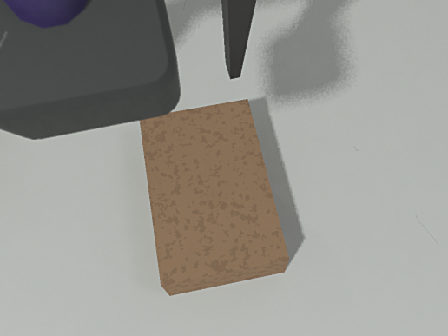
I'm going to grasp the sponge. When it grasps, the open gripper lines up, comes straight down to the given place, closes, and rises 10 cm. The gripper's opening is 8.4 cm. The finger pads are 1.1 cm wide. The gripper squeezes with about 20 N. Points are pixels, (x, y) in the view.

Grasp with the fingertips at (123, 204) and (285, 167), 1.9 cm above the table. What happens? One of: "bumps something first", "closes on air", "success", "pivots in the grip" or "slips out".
success
